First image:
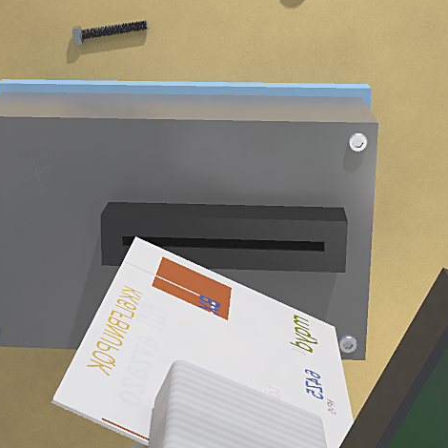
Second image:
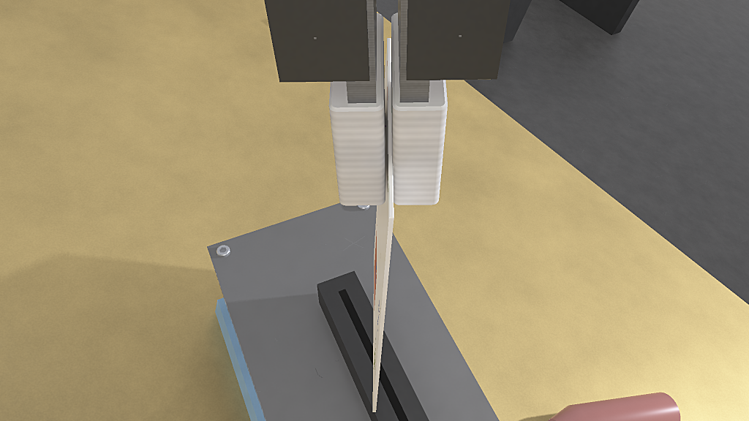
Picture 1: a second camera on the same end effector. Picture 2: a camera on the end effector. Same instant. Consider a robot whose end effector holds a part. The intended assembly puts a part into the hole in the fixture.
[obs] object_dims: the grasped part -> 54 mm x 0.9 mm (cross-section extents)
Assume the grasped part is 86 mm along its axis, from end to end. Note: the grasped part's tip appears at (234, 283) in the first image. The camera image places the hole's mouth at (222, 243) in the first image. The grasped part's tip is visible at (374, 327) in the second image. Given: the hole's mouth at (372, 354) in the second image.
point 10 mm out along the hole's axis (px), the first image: (220, 256)
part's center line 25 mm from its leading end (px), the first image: (230, 321)
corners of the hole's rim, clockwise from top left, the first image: (122, 236), (324, 241), (324, 251), (122, 245)
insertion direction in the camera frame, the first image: [0.08, -0.25, 0.96]
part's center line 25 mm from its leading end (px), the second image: (378, 281)
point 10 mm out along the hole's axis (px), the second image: (372, 340)
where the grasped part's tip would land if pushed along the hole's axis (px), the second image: (374, 366)
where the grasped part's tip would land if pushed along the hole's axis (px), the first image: (238, 247)

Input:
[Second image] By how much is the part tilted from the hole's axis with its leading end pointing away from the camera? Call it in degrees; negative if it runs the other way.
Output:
-1

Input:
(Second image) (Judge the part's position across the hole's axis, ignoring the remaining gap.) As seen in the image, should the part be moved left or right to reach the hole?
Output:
Left

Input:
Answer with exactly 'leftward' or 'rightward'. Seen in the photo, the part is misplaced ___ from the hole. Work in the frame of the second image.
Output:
rightward

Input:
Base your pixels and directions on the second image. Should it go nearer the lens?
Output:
No

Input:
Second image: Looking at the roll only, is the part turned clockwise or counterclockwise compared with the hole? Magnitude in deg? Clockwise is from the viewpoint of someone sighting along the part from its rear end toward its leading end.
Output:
24° clockwise

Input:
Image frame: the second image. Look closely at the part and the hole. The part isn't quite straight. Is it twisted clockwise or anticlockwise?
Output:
clockwise

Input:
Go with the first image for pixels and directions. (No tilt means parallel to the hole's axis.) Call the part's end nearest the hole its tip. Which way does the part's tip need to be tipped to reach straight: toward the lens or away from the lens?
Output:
Toward the lens, by 2°.

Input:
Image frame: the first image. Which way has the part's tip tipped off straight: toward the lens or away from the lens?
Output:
Away from the lens, by 2°.

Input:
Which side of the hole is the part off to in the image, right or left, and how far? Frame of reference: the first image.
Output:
Right, 4.4 mm
